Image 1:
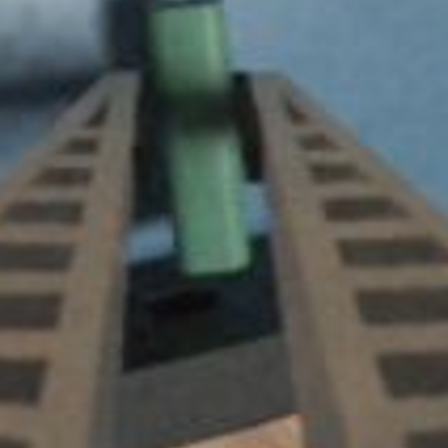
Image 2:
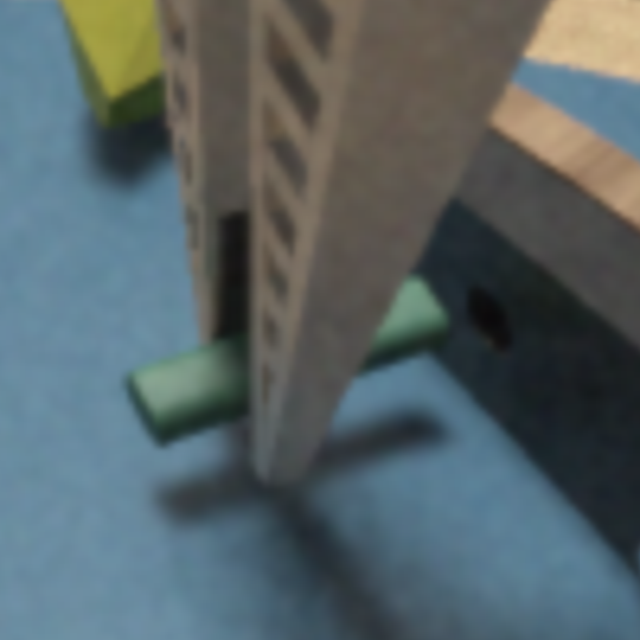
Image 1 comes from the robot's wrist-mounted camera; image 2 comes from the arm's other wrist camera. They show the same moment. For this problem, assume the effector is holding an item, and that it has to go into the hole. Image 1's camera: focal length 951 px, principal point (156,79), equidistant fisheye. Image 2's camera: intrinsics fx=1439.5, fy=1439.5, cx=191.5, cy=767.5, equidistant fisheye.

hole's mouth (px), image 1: (180,302)
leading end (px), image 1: (213,262)
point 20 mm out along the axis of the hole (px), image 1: (179,184)
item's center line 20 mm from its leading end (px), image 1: (199,140)
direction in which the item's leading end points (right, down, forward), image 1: [0.12, 0.94, 0.31]
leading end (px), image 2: (429,311)
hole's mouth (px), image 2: (488,319)
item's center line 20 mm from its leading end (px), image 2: (291,357)
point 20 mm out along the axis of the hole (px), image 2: (344,351)
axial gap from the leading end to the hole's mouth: 6 mm
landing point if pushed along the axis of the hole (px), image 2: (468,303)
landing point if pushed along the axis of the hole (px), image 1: (212,294)
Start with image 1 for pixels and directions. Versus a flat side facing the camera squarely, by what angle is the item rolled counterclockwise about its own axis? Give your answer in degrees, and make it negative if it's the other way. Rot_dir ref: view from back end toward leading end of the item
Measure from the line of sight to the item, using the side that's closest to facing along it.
-1
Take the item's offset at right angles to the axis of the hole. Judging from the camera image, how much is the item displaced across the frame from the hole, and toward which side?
5 mm toward the right
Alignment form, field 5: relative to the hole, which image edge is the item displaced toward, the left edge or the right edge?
Right edge
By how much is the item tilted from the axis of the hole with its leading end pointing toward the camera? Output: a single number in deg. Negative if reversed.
1
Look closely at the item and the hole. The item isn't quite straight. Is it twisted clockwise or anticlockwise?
clockwise
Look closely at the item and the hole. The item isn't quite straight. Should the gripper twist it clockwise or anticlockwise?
anticlockwise
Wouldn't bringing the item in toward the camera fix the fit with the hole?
Yes
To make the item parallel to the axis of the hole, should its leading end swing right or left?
left
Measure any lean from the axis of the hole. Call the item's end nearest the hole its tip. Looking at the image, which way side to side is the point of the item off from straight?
Right
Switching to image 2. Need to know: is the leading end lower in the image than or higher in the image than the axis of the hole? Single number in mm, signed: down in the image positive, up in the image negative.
-3
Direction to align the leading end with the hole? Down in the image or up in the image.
down
